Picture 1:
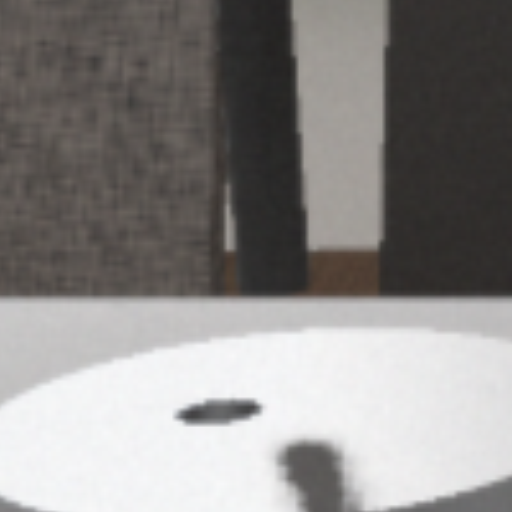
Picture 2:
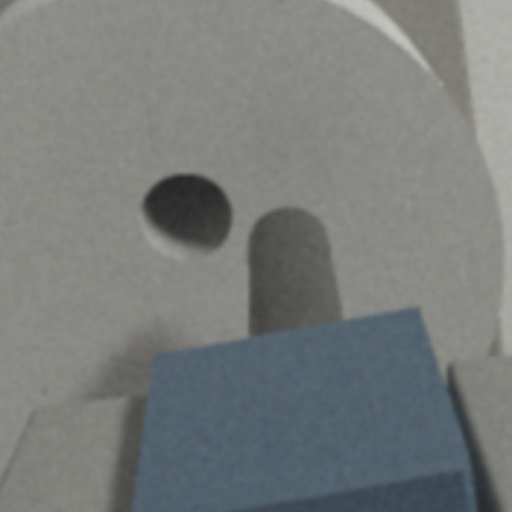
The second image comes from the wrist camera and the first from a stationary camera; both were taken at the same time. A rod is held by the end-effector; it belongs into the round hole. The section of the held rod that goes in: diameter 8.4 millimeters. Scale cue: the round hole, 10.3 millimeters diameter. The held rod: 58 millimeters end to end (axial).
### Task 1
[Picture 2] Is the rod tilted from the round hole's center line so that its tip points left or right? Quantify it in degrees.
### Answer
1° right
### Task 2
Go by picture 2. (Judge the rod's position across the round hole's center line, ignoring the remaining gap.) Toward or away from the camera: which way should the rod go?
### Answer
Away from the camera
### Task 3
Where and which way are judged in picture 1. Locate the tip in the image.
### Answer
[274, 287]
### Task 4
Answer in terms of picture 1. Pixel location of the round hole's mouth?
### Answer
[219, 411]
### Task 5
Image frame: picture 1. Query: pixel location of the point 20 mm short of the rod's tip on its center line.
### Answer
[261, 115]
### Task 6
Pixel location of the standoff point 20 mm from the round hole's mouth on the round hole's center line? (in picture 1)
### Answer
[208, 240]
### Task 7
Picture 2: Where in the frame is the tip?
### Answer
[288, 245]
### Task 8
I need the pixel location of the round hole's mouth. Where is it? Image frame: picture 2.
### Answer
[186, 217]
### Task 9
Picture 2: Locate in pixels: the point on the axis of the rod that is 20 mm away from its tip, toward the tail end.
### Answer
[297, 332]
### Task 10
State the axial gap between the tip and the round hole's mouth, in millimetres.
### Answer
11.7
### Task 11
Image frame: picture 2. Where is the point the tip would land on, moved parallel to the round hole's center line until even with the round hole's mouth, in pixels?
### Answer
[282, 206]
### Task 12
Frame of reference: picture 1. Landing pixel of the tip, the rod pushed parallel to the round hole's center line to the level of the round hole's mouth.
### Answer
[279, 385]
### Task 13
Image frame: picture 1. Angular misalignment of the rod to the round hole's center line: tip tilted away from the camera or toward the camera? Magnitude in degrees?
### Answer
1° away
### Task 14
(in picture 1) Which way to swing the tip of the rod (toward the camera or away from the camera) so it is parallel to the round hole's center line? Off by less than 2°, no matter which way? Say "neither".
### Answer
neither
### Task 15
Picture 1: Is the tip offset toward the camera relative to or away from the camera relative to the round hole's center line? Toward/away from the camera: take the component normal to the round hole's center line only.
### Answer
away
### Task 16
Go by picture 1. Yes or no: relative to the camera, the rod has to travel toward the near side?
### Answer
Yes
